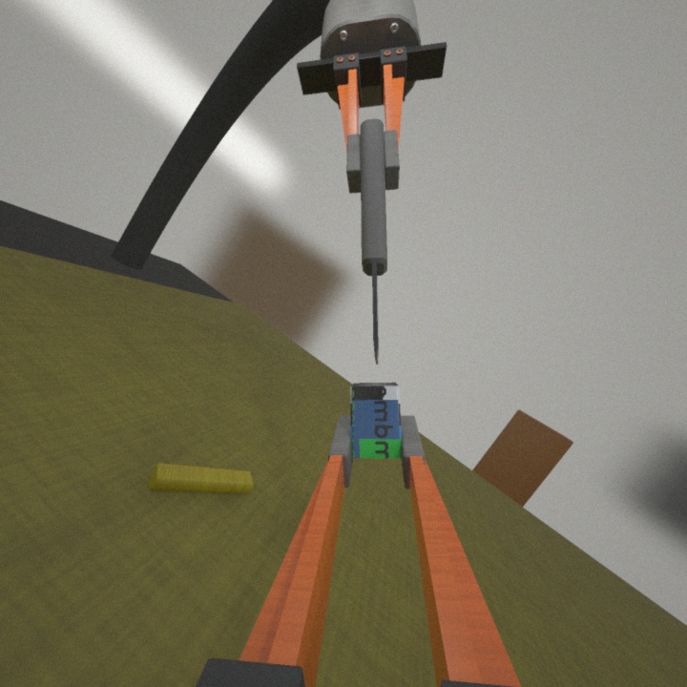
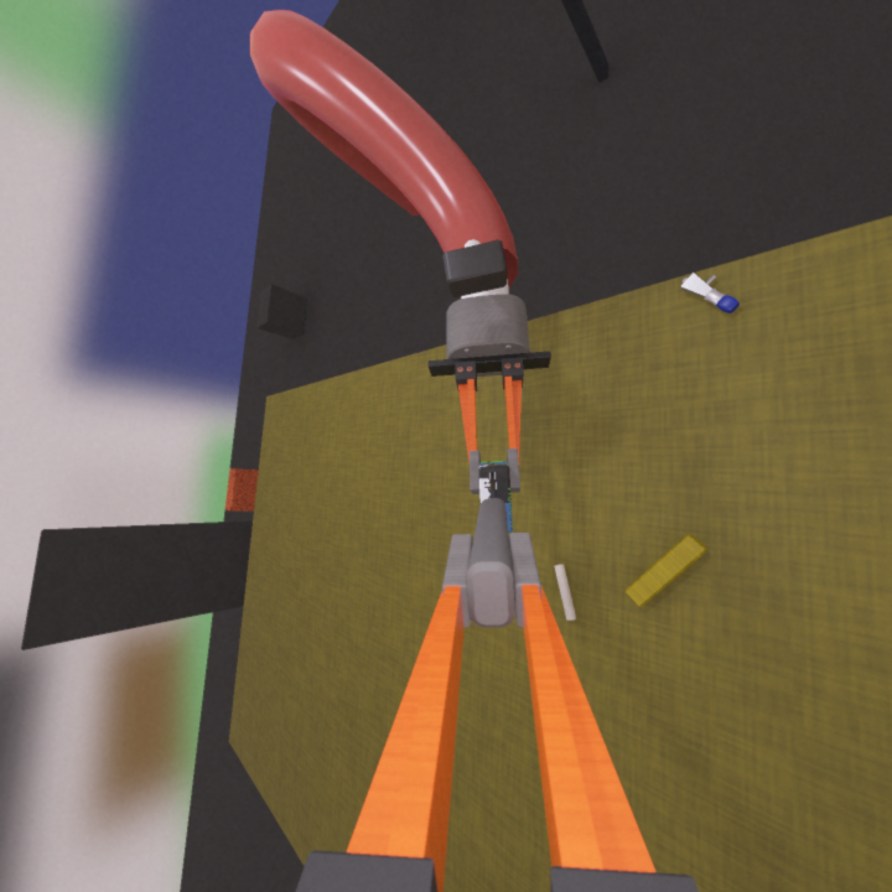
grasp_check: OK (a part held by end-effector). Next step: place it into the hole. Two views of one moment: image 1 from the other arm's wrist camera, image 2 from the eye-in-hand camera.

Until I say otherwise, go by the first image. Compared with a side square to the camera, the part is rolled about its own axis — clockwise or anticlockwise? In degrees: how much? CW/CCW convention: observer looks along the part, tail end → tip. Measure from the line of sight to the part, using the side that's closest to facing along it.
1 degree clockwise
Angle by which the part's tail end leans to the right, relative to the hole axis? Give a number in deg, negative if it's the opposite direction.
0
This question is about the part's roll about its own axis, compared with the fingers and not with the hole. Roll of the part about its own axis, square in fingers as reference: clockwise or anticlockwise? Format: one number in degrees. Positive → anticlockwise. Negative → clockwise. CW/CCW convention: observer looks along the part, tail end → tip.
0
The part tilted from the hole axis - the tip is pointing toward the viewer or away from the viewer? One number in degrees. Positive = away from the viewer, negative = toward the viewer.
0
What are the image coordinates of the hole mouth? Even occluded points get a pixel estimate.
[377, 384]
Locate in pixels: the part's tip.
[376, 361]
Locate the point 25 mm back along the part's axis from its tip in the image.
[375, 314]
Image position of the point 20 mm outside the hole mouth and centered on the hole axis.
[376, 344]
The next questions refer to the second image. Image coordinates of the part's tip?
[494, 496]
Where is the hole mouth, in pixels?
[493, 492]
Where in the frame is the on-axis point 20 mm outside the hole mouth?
[493, 499]
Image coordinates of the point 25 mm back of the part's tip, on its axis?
[493, 504]
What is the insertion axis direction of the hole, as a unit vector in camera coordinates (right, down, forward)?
[0.10, -0.06, 0.99]
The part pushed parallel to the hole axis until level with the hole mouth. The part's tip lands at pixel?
[494, 492]
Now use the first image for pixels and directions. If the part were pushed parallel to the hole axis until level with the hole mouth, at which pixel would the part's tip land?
[377, 384]
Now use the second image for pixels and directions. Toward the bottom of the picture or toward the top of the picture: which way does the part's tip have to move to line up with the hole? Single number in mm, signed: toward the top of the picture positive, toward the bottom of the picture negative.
-0.1
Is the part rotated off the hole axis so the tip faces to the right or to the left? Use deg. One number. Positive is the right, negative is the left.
0
